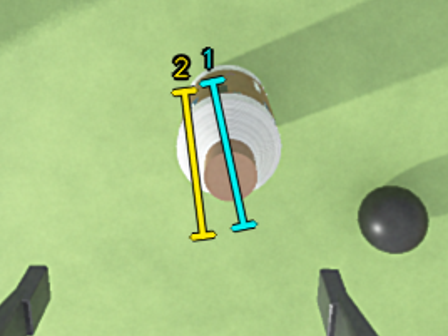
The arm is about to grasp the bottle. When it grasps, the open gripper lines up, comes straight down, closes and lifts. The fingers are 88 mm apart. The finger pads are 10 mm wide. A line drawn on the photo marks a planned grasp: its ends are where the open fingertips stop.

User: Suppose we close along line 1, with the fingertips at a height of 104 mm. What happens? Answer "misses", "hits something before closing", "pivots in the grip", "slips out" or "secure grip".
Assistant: secure grip
